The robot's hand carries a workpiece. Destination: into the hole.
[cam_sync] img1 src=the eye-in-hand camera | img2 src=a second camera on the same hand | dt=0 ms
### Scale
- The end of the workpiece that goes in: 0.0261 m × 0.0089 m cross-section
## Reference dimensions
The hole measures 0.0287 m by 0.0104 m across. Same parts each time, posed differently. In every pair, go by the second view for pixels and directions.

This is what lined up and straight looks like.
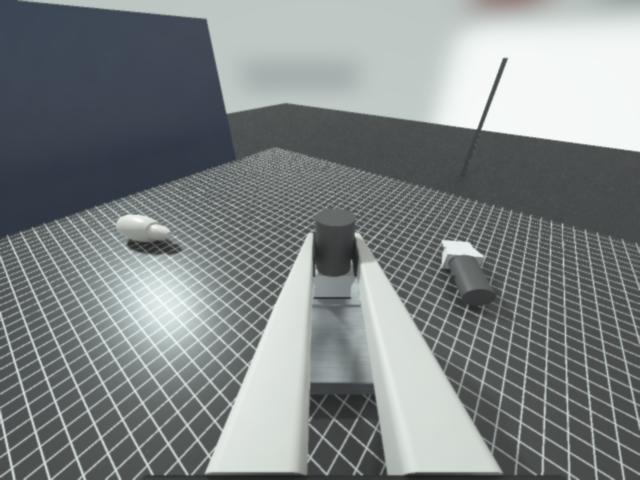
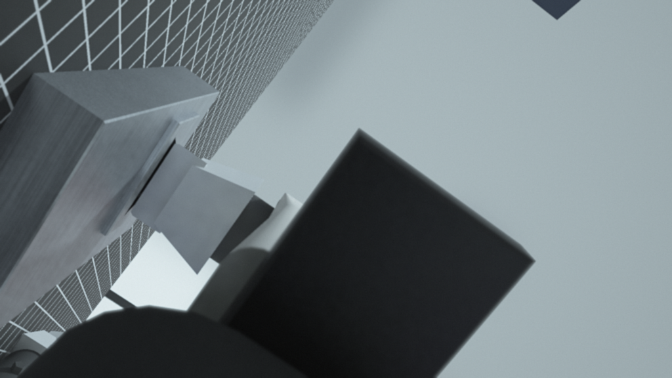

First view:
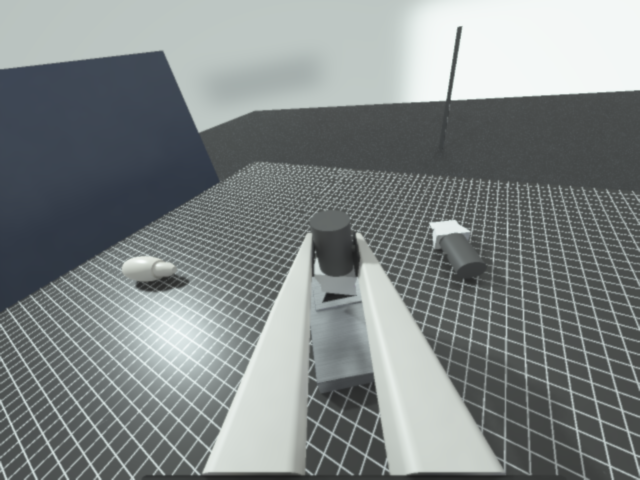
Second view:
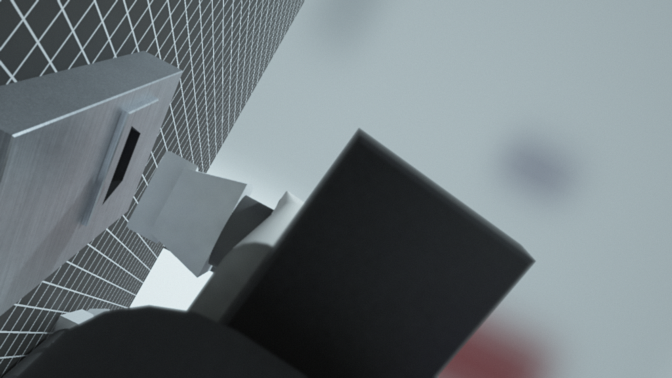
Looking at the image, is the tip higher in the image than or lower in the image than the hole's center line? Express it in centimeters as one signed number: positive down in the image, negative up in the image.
0.36
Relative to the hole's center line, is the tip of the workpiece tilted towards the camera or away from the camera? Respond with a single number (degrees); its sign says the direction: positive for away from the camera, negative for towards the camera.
4
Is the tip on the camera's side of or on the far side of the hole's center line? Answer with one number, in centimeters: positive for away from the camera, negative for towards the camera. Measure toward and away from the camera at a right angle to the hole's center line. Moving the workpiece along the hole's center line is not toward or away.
-0.39

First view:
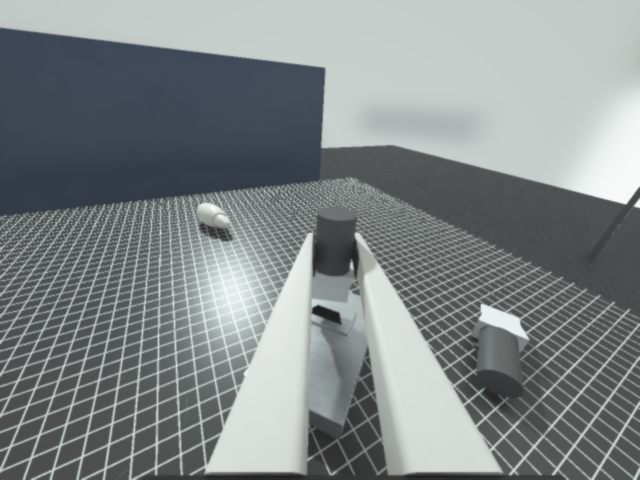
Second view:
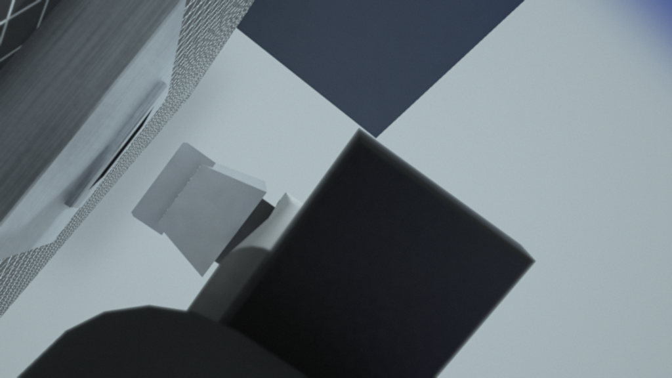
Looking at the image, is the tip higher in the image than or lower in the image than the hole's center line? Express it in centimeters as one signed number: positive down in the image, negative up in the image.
0.01
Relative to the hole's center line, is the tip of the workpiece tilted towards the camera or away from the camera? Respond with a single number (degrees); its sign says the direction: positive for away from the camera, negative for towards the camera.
0
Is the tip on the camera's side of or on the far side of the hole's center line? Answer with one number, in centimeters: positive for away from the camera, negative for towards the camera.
0.52

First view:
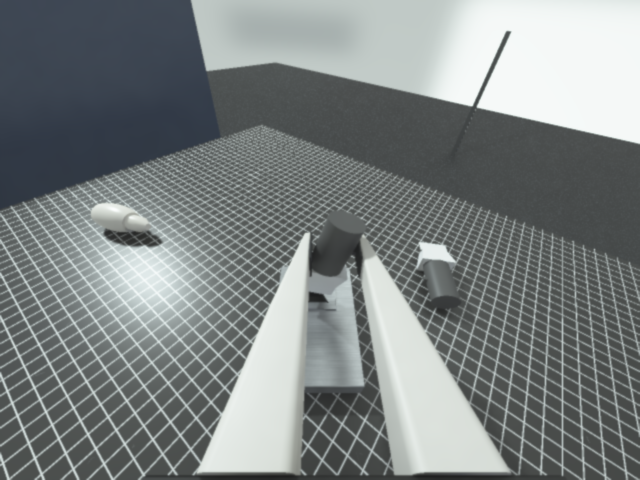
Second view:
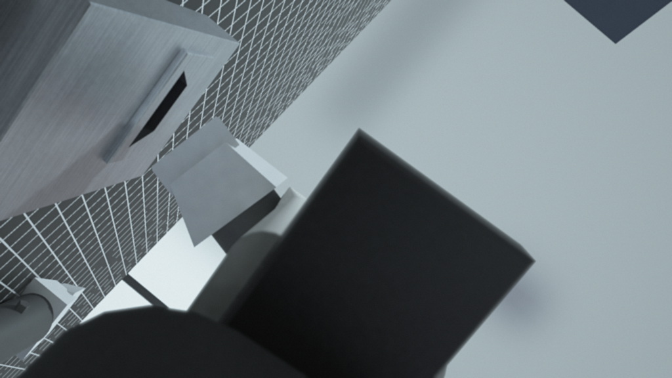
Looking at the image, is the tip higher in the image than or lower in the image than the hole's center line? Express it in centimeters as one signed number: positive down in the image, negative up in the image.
0.23
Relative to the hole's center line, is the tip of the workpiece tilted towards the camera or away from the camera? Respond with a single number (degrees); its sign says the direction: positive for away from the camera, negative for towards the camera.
-5
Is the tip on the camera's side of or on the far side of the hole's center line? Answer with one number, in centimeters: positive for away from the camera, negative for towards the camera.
0.12

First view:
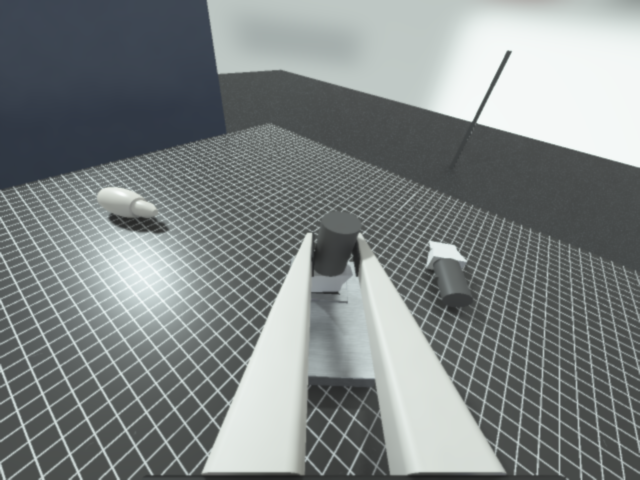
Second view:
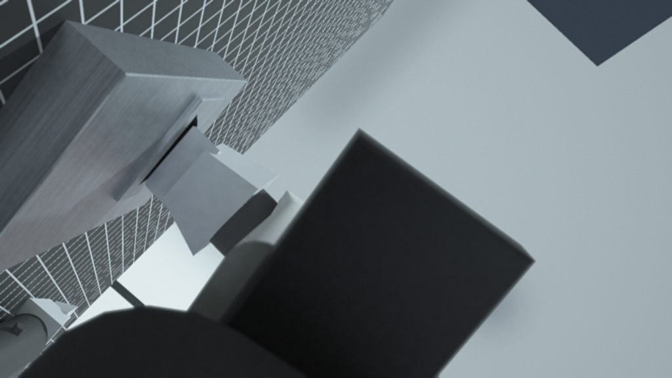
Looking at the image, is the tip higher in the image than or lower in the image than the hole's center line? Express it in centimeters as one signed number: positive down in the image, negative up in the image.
0.04
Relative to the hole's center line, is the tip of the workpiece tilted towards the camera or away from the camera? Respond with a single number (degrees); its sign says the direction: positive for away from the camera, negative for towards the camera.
1
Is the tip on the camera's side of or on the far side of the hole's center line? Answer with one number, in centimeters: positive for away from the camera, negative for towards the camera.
0.03
